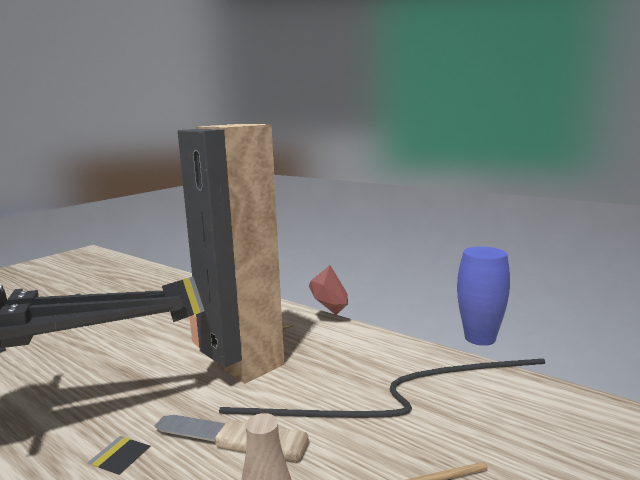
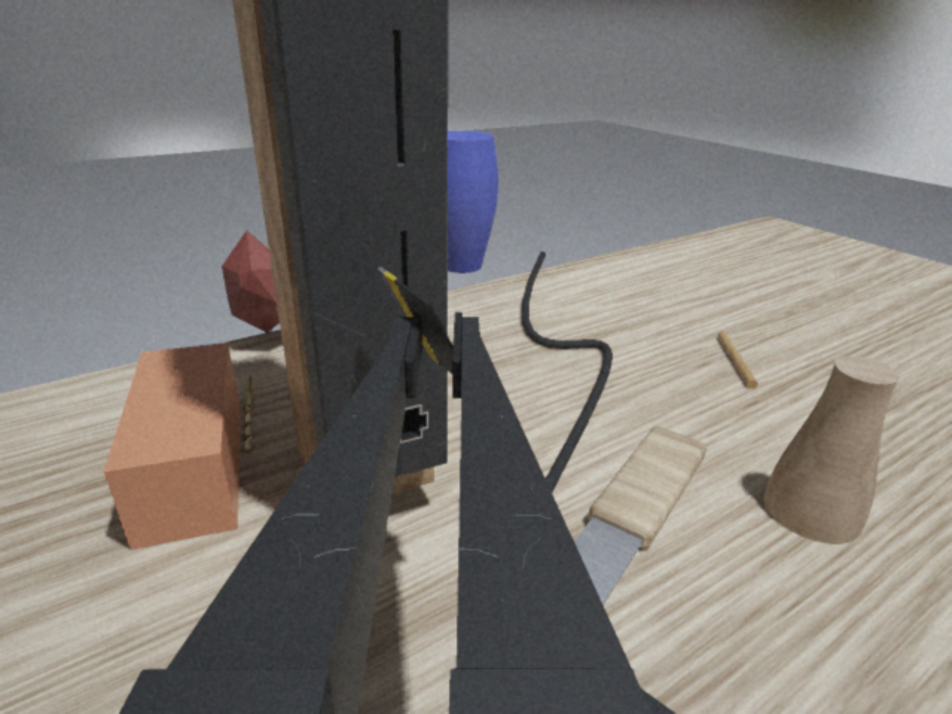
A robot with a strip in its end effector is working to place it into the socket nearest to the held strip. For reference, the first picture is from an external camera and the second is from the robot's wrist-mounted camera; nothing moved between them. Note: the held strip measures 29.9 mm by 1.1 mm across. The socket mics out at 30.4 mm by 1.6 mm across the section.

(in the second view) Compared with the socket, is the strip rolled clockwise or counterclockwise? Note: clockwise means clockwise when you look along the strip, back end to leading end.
counterclockwise
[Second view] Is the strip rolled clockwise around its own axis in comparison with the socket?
no
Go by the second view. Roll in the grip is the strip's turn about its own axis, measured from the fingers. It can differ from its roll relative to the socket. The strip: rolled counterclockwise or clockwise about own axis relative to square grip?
counterclockwise
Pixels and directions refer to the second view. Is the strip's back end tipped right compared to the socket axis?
yes
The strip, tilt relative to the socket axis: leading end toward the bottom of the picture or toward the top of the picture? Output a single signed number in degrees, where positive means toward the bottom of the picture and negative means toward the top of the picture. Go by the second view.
2
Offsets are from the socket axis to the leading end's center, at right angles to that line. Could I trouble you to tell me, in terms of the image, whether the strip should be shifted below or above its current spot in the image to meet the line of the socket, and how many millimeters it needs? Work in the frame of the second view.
Above, 4.4 mm
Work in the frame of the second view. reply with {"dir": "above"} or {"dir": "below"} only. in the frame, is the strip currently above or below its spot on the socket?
{"dir": "below"}
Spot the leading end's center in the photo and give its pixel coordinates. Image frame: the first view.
(198, 293)
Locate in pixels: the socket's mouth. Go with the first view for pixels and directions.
(208, 287)
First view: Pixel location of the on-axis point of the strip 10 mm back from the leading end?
(188, 297)
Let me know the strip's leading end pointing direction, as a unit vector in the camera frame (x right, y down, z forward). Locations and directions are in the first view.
[0.65, -0.18, 0.74]
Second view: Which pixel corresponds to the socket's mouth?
(405, 284)
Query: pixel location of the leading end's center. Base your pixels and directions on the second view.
(403, 311)
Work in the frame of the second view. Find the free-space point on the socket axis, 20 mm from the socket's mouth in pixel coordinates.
(431, 311)
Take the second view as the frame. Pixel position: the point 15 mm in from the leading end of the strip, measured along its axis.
(428, 331)
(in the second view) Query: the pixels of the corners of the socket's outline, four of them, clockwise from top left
(400, 232), (406, 231), (409, 331), (404, 332)
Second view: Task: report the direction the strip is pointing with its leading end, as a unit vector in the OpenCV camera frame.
[-0.52, -0.39, 0.76]
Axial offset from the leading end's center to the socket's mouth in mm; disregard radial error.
7.8 mm
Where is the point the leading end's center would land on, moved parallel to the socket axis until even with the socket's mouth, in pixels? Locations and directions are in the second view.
(394, 300)
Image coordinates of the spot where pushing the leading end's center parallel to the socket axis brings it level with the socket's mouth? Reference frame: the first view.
(206, 291)
